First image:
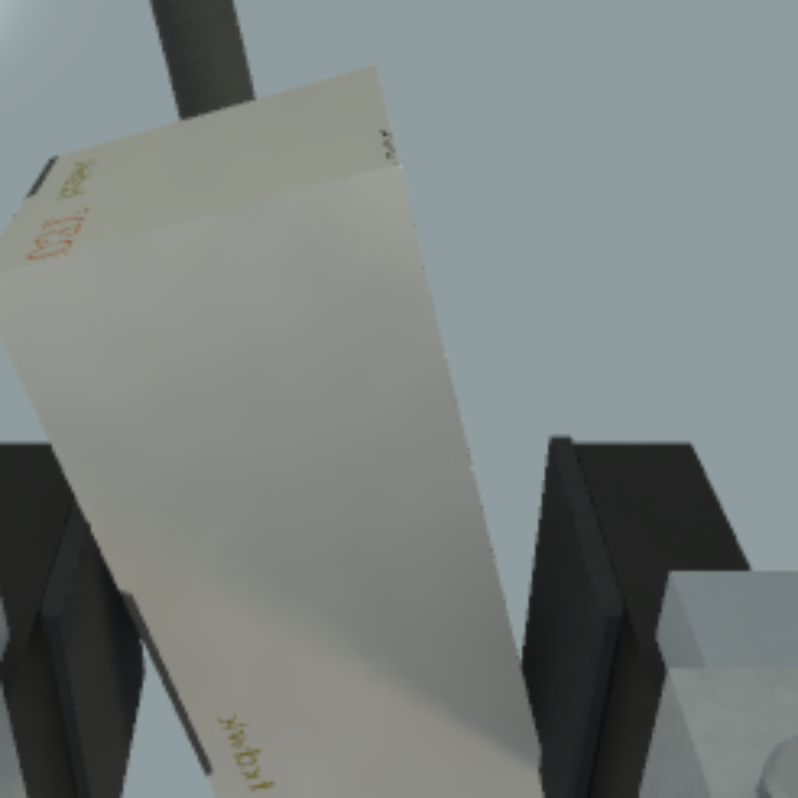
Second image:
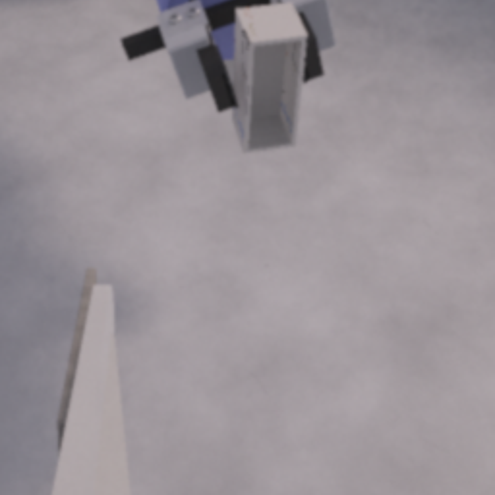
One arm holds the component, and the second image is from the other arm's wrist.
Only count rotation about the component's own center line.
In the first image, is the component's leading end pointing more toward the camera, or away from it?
away

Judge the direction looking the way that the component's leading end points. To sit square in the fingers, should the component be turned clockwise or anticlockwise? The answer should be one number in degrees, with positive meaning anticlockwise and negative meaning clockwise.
-15.2

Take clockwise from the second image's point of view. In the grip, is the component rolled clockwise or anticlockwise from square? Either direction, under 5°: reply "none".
clockwise

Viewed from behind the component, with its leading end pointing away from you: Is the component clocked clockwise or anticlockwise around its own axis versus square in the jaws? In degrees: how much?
anticlockwise, 15.2°
